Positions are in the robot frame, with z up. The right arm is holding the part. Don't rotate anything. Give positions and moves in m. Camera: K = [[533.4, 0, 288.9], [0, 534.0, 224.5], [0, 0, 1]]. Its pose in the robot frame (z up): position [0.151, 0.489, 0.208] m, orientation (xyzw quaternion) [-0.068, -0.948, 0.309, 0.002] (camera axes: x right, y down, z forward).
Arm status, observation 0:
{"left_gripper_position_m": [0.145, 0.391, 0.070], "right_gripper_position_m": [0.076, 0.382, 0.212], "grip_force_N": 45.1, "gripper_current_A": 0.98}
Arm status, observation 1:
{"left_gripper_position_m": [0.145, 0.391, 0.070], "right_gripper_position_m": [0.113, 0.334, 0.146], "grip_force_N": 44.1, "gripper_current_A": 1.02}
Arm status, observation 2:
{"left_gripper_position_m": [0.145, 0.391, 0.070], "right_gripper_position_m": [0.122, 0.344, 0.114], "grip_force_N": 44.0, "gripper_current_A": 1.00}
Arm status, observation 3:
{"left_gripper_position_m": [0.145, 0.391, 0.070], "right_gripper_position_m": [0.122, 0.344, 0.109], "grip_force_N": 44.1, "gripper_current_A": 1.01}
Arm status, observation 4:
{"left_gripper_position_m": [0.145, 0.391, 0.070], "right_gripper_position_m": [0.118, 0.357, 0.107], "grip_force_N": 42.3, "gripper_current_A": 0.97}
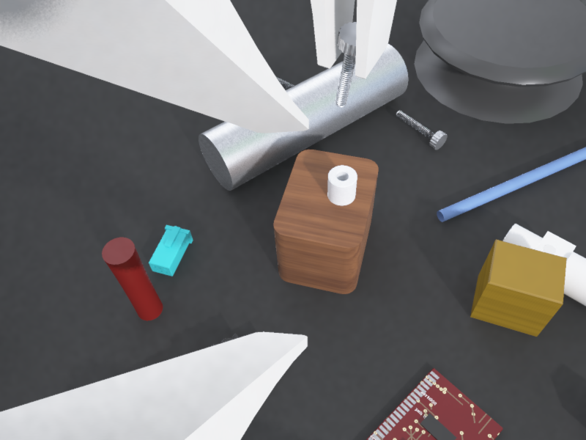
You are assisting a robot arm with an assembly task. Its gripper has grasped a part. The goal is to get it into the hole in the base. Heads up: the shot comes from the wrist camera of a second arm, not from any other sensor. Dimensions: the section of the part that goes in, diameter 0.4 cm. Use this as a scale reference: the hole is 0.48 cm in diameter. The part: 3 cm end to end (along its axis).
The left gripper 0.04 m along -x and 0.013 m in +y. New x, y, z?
[0.105, 0.404, 0.070]
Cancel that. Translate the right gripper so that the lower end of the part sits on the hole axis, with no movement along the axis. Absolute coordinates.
[0.116, 0.357, 0.107]
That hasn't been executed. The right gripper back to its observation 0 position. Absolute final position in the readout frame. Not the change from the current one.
[0.076, 0.382, 0.212]
